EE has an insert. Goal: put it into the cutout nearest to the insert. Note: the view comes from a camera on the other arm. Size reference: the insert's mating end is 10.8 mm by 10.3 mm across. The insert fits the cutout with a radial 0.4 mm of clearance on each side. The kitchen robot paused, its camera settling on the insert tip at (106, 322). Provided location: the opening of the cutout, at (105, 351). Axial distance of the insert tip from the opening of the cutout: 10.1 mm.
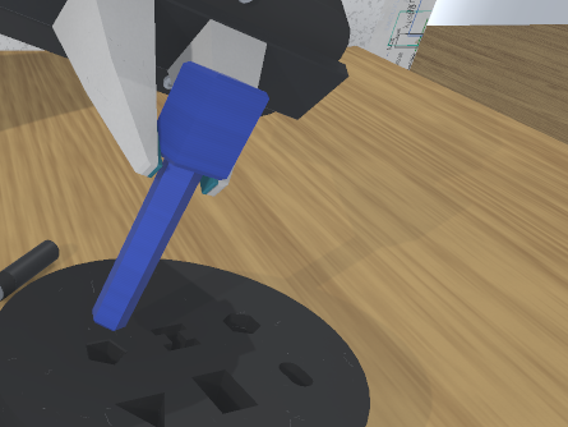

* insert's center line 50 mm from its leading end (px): (187, 157)
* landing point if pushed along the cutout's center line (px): (102, 349)
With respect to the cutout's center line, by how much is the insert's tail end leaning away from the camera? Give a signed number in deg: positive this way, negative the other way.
11
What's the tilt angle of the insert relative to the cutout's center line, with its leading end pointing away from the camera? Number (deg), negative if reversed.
-11
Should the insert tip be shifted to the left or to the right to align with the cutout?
right
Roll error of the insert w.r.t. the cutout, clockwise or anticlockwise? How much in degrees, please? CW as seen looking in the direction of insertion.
clockwise, 6°
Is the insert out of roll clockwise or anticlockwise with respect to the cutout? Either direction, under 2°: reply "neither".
clockwise
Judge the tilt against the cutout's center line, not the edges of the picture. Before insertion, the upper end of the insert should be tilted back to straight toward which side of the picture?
Left
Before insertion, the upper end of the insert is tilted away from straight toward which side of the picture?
Right
